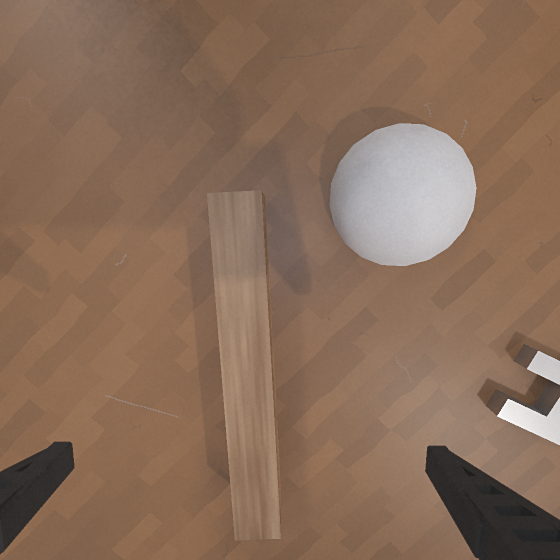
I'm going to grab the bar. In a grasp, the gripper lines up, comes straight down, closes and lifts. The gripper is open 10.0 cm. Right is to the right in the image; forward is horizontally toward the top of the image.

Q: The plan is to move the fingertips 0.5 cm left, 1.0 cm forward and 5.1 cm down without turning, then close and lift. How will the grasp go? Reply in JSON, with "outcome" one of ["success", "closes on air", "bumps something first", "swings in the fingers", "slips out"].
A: {"outcome": "success"}

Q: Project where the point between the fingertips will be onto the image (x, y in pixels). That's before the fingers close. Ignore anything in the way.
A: (249, 355)

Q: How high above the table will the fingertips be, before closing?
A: 0.8 cm
